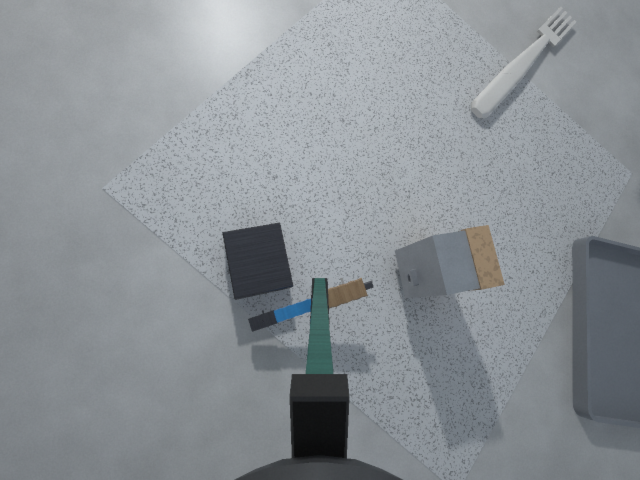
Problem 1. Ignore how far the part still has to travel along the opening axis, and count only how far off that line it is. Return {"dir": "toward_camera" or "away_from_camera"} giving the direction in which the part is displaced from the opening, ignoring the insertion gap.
{"dir": "toward_camera"}
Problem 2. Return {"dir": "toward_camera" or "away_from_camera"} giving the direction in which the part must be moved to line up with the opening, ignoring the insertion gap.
{"dir": "away_from_camera"}
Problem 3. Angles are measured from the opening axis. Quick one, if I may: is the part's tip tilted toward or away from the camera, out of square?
Toward
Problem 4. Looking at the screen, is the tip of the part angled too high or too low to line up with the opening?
Too high
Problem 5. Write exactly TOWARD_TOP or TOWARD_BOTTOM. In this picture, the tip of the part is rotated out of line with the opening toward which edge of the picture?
TOWARD_TOP
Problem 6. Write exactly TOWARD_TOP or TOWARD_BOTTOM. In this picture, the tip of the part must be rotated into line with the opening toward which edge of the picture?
TOWARD_BOTTOM
